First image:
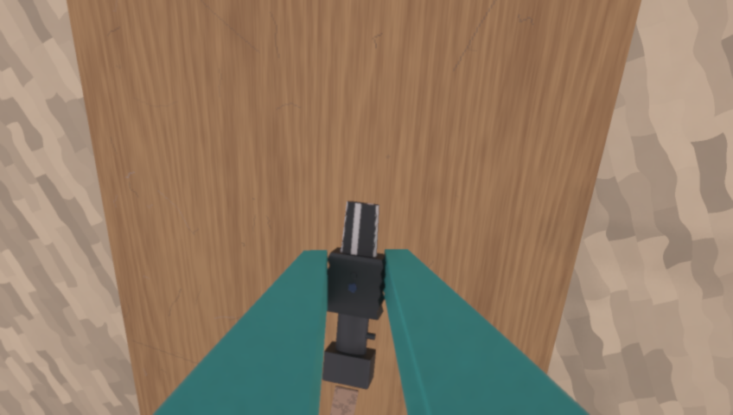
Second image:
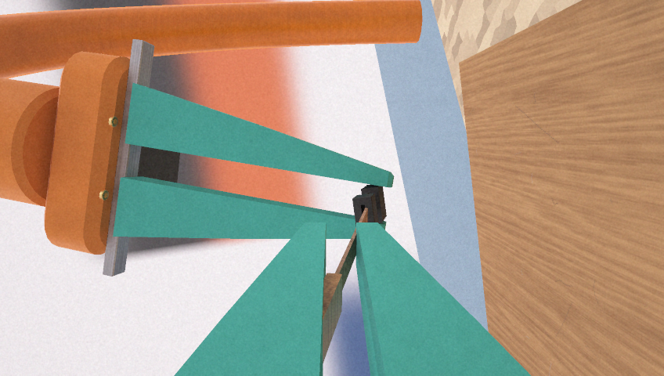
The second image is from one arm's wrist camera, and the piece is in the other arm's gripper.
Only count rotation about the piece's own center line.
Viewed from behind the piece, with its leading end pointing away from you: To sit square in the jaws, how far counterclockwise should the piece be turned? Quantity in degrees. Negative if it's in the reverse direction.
16
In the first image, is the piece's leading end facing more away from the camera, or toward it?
away
